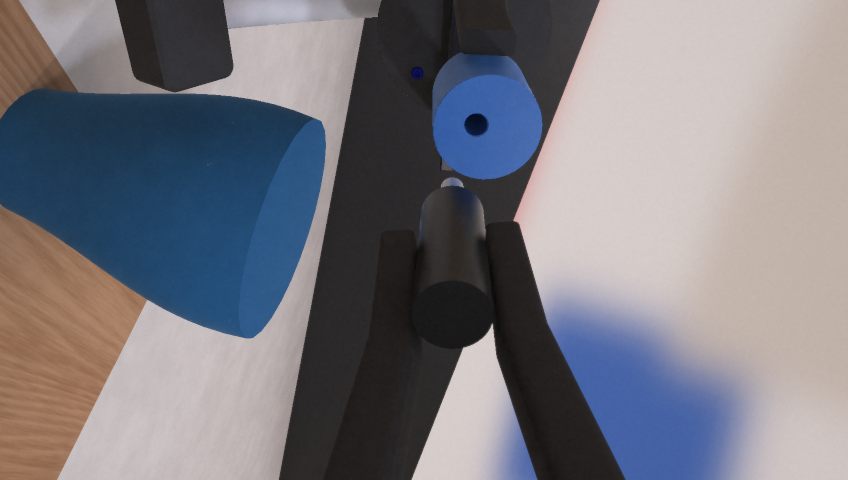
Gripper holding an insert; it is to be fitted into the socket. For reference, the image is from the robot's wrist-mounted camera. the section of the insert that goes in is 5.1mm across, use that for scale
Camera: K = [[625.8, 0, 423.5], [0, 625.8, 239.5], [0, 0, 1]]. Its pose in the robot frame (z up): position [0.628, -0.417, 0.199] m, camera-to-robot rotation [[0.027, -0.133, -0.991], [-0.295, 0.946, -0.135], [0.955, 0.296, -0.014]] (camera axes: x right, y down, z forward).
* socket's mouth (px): [475, 125]
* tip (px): [452, 187]
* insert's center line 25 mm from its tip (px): [452, 236]
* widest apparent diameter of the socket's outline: 23 px
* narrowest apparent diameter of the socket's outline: 22 px
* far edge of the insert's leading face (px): [453, 197]
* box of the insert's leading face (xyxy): [440, 177, 463, 197]
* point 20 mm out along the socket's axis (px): [482, 157]
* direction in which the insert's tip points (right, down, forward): [0.04, -0.45, 0.89]
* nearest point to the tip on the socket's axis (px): [479, 140]
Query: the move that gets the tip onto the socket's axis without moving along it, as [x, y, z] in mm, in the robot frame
[6.9, -10.2, 2.6]
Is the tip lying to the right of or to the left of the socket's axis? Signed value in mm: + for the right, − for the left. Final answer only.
-7.3
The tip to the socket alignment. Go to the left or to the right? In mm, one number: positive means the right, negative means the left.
7.3
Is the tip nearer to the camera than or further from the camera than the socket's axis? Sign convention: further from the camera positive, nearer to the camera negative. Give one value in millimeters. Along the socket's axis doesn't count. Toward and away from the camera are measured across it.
10.2
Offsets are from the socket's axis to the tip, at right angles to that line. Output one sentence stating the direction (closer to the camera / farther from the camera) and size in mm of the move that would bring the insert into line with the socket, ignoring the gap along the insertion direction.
Move it 10.2 mm closer to the camera.
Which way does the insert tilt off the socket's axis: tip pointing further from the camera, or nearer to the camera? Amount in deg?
3° further
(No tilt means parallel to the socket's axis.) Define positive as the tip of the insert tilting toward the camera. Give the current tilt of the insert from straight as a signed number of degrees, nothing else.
-3
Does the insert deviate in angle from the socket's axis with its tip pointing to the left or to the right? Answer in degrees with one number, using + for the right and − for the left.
1
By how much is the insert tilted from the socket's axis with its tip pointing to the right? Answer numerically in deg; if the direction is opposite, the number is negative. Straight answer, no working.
1
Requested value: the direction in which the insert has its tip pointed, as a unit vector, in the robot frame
[-0.82, -0.56, -0.11]
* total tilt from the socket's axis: 3°
